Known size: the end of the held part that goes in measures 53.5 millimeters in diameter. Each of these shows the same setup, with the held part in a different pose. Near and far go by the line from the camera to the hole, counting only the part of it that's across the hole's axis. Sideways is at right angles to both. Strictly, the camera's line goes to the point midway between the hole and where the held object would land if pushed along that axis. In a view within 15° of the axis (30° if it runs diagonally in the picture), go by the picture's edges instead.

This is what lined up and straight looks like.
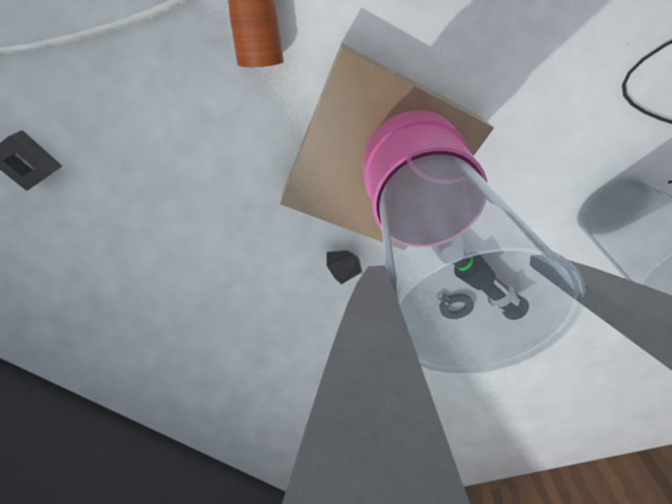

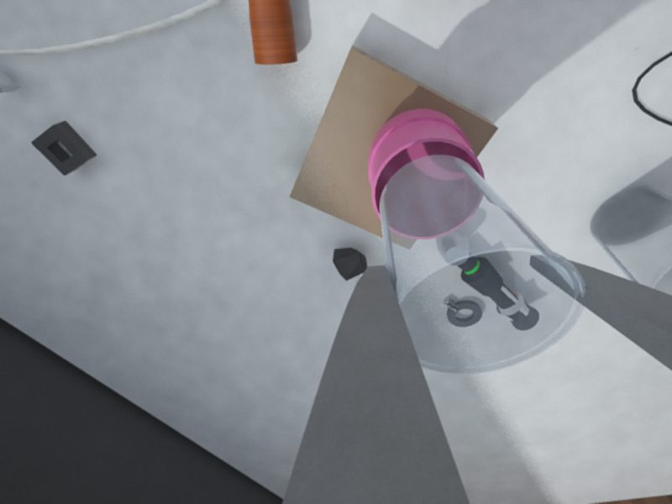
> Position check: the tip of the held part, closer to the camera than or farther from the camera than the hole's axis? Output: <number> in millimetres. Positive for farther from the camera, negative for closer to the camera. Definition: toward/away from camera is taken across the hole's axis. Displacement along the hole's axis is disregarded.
+2
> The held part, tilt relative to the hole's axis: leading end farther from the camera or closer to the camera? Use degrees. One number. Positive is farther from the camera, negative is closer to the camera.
-5
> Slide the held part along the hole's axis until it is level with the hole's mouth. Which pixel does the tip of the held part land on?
(427, 196)

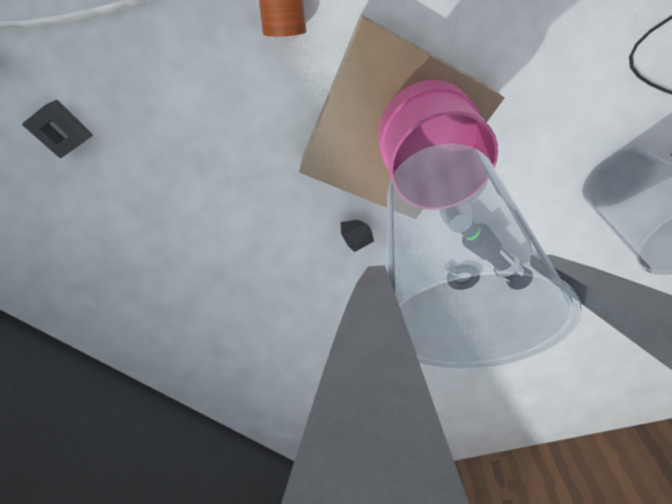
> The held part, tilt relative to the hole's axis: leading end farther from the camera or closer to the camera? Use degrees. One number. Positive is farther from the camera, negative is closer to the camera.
-4
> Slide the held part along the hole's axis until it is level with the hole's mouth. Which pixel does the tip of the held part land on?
(429, 167)

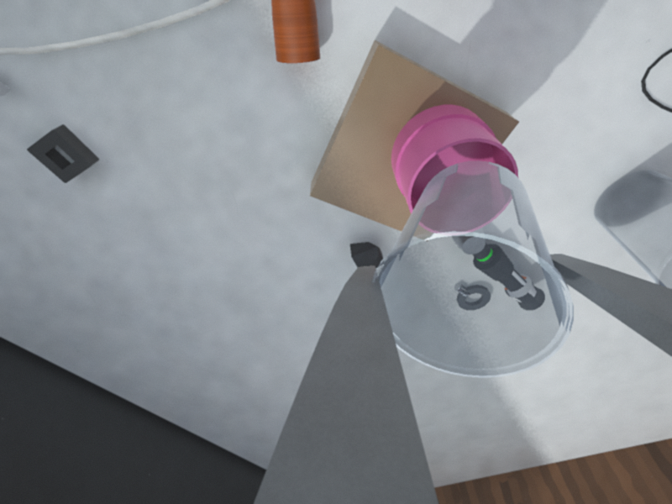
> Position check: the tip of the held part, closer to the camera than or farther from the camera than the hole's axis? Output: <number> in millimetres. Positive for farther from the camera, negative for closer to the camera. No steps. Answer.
+2
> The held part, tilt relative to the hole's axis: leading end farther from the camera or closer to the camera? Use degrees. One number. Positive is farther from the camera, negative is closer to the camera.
+16
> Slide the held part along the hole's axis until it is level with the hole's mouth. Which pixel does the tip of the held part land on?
(462, 195)
